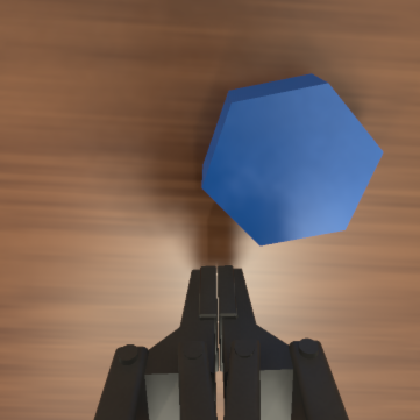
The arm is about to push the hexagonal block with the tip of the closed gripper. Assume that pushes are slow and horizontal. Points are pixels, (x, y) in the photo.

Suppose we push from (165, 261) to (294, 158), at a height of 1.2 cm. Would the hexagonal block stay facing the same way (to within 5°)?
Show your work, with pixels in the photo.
In the photo, it goes mostly right.
The center of mass is at (286, 159).
The push's line passes through the center of mass.
Pushing right, through the center of mass, slides it with almost no turn.
Answer: Yes.
